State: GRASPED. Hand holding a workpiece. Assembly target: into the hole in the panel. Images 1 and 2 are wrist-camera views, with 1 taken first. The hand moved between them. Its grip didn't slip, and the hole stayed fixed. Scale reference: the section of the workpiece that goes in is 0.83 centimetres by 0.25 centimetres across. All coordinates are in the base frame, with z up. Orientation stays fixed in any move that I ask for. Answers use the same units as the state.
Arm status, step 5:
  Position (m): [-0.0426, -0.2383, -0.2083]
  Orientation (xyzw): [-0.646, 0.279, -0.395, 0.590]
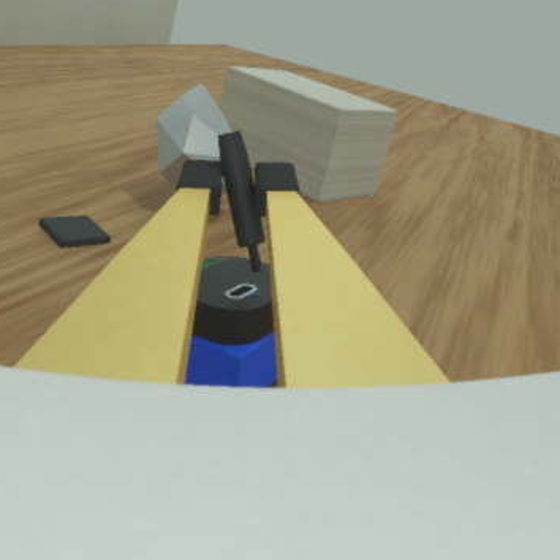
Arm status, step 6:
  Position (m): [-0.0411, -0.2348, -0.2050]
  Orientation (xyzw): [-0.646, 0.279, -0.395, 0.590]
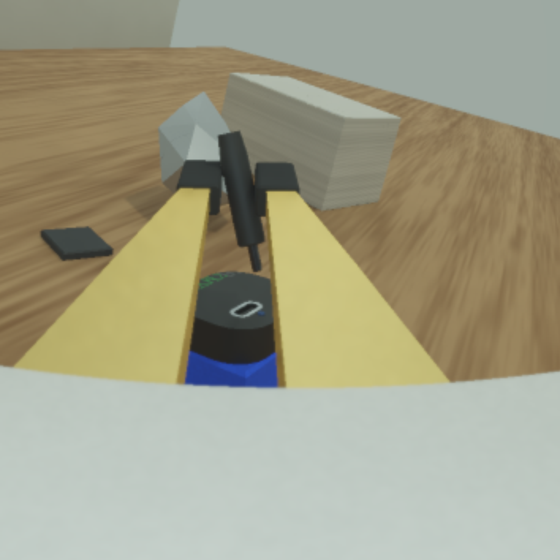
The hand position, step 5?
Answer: [-0.0426, -0.2383, -0.2083]
